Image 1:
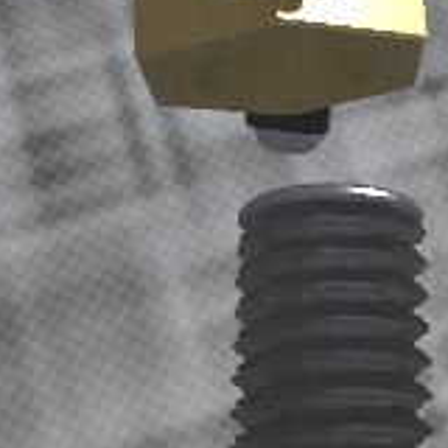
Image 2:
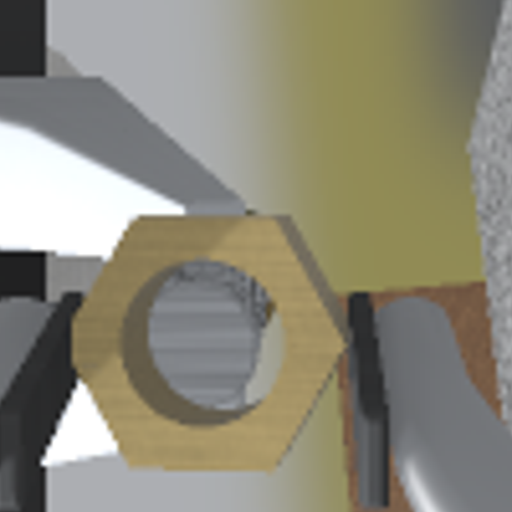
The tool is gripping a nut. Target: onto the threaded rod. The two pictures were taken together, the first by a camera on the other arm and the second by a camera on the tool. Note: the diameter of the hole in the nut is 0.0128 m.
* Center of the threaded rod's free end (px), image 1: [331, 211]
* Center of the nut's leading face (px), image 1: [284, 74]
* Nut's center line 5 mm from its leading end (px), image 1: [279, 7]
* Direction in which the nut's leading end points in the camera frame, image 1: [0.07, 0.91, -0.42]
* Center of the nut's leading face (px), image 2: [223, 331]
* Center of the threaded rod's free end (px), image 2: [193, 347]
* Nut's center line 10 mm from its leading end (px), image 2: [202, 342]
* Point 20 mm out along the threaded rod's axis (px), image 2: [175, 393]
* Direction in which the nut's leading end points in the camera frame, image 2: [0.11, 0.08, 0.99]
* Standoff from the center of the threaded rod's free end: 10.7 mm
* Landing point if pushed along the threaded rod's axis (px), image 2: [230, 311]
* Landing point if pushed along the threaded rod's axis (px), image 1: [280, 227]

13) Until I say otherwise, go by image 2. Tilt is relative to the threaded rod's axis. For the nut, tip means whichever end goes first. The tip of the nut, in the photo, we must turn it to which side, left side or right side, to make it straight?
left

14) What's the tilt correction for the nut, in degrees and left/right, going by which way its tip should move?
7° left

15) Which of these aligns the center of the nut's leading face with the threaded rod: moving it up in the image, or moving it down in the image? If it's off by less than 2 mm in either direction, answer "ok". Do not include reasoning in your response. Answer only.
Down

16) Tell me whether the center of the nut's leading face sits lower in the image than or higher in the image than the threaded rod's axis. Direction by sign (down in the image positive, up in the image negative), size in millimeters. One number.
-3.3

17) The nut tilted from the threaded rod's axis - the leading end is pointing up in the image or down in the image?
Down

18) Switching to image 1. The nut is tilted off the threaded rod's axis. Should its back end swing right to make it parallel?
Yes

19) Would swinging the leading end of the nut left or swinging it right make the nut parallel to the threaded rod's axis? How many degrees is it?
Left, 4°
